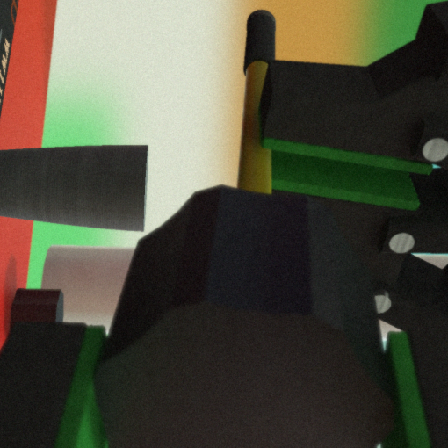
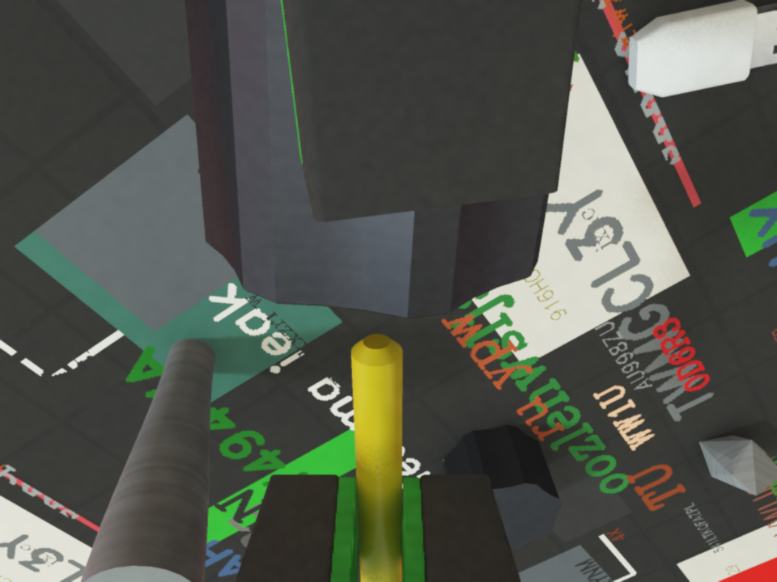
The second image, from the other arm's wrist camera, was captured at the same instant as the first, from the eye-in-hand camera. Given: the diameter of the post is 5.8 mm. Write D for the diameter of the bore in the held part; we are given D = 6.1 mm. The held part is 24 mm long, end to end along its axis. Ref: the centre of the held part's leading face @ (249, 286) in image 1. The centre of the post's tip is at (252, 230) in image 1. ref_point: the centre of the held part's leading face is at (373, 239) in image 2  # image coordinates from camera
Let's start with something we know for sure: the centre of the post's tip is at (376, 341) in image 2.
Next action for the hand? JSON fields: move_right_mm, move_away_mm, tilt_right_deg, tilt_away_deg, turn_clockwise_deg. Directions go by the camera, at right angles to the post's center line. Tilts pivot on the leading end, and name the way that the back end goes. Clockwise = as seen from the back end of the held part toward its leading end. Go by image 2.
{"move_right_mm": 0.1, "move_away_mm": 0.0, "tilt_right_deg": -3, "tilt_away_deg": -1, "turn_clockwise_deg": 0}
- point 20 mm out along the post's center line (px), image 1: (247, 323)
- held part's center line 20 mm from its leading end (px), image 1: (242, 395)
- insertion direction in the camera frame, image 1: [0.03, -0.49, 0.87]
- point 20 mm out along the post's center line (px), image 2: (373, 169)
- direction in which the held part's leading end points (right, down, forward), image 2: [-0.05, 0.88, 0.47]
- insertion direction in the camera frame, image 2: [0.01, 0.87, 0.49]
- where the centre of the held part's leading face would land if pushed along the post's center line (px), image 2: (375, 341)
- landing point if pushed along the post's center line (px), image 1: (252, 230)
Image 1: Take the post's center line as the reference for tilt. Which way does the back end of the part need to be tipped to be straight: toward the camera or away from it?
The back end needs to be tipped away from the camera.
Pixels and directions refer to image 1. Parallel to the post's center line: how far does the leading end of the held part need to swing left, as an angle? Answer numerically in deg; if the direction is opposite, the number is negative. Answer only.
1
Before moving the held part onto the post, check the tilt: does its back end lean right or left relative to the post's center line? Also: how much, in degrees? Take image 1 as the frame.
left, 1°
